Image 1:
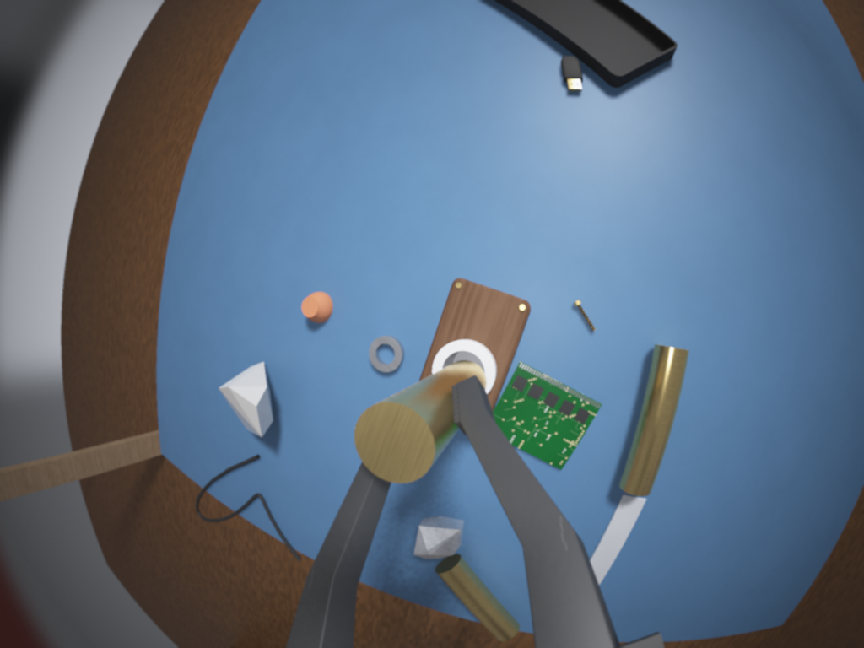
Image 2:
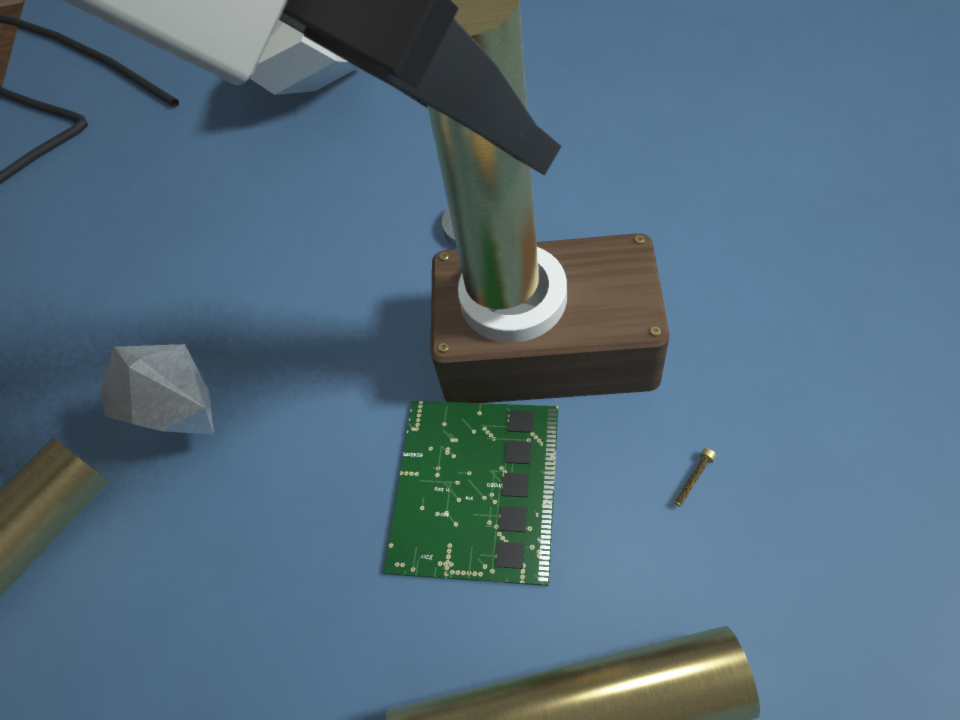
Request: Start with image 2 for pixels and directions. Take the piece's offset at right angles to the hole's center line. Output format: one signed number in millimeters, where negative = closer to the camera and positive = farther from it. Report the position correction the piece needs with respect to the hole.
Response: 4.2
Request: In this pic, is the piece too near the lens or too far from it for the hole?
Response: Too near
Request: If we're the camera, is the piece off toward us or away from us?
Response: toward us
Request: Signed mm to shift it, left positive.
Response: -3.6 mm
